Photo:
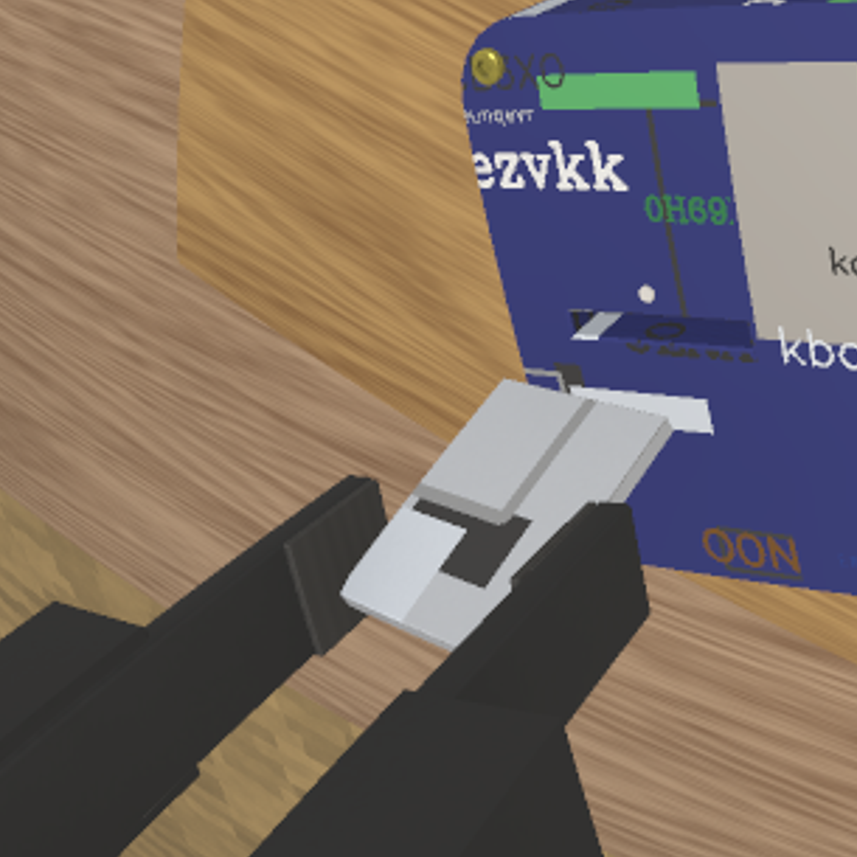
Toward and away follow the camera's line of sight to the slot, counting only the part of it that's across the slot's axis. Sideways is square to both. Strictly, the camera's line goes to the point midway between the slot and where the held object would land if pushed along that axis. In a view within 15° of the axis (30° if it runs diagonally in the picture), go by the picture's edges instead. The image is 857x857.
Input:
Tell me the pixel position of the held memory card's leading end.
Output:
[585, 402]
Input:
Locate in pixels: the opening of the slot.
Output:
[655, 330]
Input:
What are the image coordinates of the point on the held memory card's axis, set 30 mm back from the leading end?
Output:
[427, 617]
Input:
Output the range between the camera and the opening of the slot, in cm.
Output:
14.7 cm
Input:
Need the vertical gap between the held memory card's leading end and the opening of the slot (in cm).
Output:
1.7 cm
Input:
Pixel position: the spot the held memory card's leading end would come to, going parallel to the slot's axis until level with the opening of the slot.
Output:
[656, 330]
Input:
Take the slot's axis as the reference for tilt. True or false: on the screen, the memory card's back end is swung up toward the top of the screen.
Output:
False
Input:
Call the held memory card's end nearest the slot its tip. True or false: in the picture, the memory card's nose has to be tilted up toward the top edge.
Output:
False
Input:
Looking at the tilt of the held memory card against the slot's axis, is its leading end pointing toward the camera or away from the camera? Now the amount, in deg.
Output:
toward, 15 deg
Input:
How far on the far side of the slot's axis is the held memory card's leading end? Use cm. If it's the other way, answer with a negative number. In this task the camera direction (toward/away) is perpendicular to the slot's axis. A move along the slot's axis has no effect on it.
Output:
0.0
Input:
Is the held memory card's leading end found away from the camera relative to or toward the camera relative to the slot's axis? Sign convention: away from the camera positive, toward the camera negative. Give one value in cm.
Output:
0.0
